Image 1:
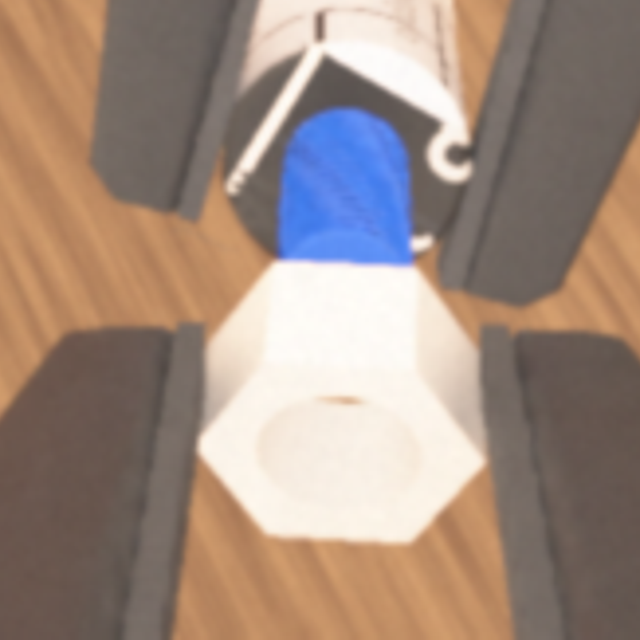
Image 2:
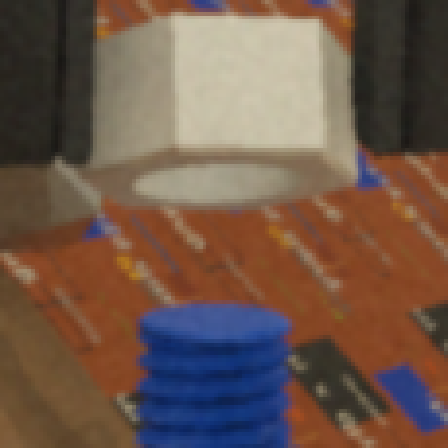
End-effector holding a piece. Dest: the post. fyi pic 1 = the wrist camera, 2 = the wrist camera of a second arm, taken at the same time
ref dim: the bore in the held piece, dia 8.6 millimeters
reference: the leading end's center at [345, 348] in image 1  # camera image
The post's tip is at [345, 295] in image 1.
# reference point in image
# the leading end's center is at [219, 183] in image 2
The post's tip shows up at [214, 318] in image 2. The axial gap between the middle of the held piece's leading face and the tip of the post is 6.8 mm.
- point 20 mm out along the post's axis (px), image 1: [346, 489]
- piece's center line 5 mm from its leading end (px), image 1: [340, 425]
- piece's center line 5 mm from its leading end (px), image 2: [215, 86]
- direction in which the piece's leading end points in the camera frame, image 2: [0.04, 0.92, -0.40]
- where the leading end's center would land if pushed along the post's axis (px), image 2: [217, 319]
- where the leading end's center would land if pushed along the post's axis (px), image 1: [345, 289]
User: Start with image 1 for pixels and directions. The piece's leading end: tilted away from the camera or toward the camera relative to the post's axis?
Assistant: toward
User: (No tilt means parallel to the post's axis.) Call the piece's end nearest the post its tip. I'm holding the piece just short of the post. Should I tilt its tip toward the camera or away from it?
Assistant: Away from the camera.
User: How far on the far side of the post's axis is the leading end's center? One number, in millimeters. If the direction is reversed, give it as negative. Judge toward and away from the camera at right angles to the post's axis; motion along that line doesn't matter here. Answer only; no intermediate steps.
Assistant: -0.4
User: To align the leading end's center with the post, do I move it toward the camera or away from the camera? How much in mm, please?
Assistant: 0.4 mm away
